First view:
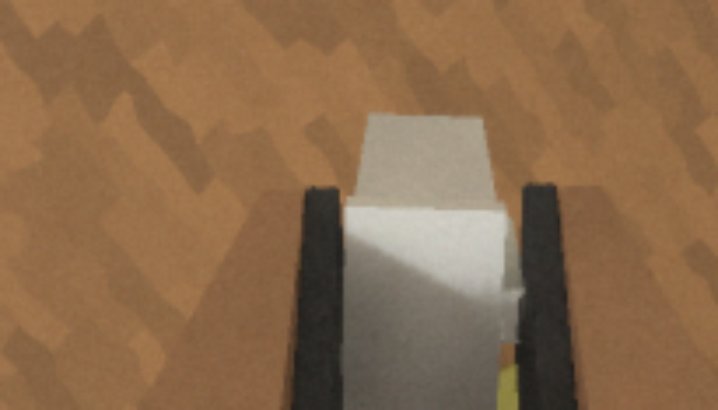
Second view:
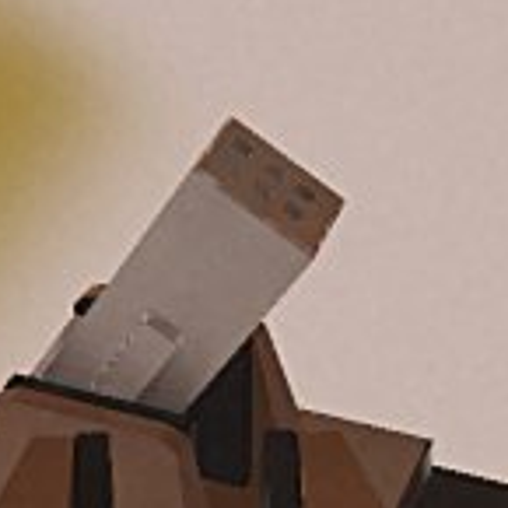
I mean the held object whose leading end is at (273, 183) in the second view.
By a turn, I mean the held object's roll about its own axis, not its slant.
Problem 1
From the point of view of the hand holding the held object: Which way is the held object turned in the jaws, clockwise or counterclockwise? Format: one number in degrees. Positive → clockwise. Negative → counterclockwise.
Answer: 2.7
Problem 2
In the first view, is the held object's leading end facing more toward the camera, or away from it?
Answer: away
